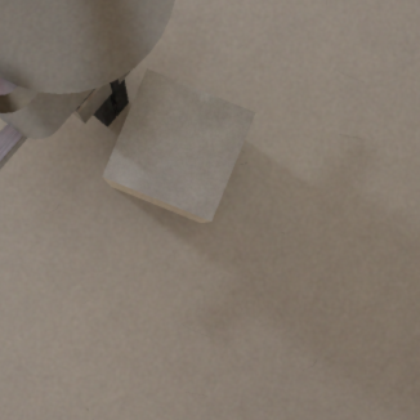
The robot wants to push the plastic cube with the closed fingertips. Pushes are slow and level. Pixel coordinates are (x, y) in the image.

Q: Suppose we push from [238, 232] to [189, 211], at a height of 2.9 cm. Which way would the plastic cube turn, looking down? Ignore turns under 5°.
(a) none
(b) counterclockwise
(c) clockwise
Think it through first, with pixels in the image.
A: In the image, it goes mostly left.
The center of mass is at [176, 153].
The push's line passes below the center of mass.
Pushing left, below the center of mass, turns it clockwise.
Answer: c
